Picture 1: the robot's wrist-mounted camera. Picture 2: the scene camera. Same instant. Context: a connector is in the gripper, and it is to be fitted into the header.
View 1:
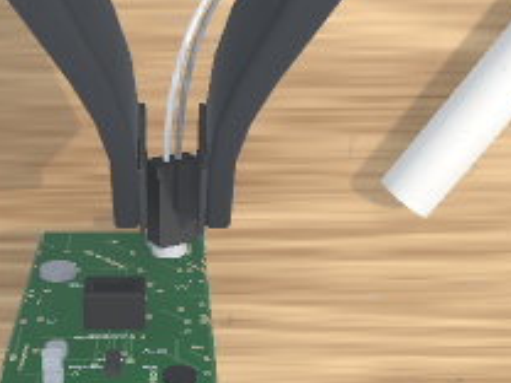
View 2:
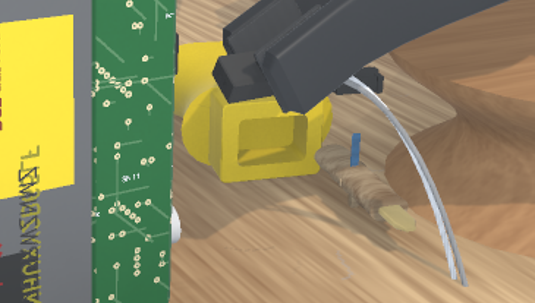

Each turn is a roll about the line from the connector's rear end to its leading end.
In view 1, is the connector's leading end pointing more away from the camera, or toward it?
away

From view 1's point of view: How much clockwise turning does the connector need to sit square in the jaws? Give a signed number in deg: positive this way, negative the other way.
30
